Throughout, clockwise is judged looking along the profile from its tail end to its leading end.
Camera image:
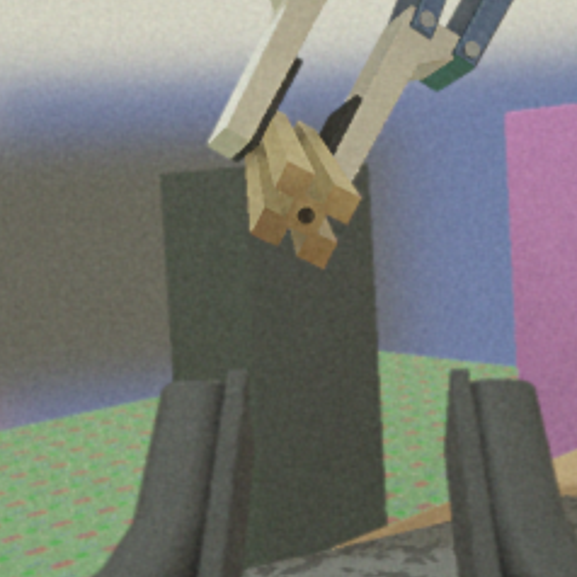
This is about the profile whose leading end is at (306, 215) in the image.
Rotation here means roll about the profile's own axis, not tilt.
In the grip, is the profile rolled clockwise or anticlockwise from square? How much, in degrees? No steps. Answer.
4° clockwise

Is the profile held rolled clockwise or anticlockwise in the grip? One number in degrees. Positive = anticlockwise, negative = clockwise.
-4
